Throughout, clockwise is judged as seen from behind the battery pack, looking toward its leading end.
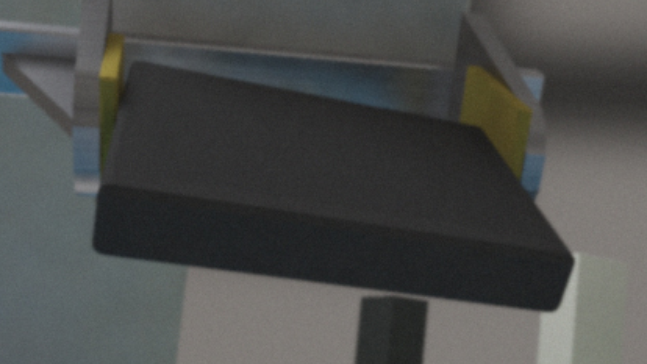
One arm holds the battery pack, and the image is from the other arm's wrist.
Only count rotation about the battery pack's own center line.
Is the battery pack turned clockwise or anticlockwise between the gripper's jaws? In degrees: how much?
Anticlockwise, 6 degrees
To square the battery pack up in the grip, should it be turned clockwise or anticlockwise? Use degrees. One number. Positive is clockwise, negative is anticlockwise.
6
